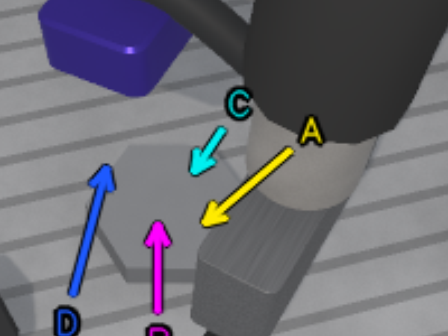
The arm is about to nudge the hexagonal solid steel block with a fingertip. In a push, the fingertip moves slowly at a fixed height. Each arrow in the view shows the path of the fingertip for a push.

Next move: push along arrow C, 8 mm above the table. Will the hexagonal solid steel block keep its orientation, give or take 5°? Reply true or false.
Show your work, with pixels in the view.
The push goes from (221, 130) to (194, 171).
In the view, it goes mostly down.
The center of mass is at (169, 212).
The push's line passes through the center of mass.
Pushing down, through the center of mass, slides it with almost no turn.
Answer: true
